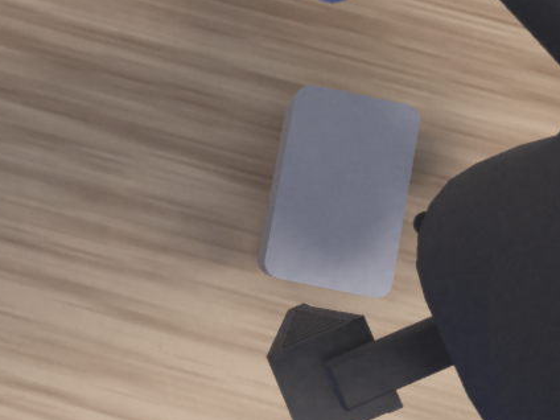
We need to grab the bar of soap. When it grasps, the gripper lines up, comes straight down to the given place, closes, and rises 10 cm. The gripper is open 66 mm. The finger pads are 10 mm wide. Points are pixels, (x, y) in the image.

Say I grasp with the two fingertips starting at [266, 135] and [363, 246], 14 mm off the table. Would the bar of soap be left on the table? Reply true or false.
true
